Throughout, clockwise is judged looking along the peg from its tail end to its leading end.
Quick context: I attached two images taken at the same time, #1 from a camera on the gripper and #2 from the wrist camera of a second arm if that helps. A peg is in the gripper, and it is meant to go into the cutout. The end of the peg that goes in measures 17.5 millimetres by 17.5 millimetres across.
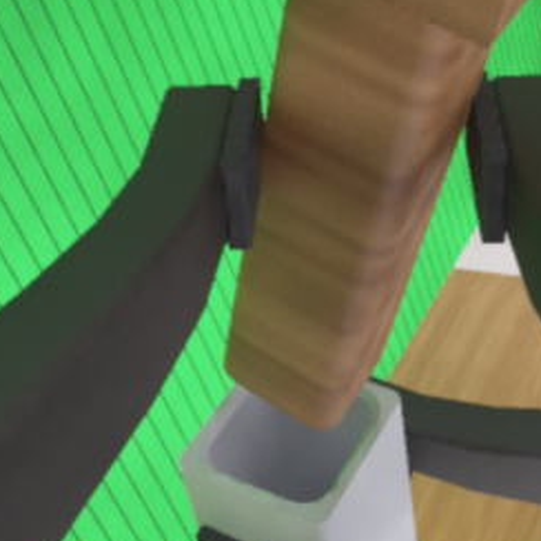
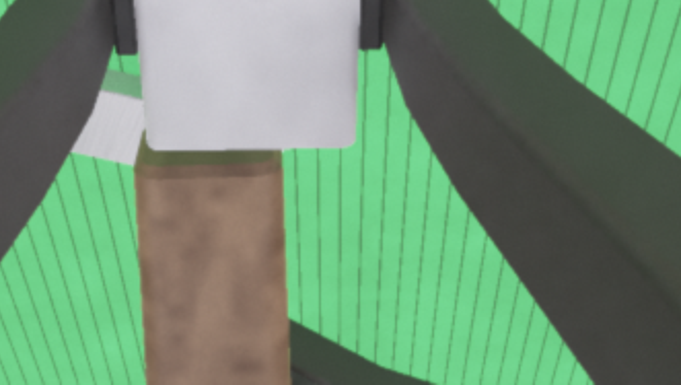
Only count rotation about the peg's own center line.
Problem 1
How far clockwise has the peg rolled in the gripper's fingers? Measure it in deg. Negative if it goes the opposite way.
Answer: 29

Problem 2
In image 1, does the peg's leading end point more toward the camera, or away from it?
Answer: away
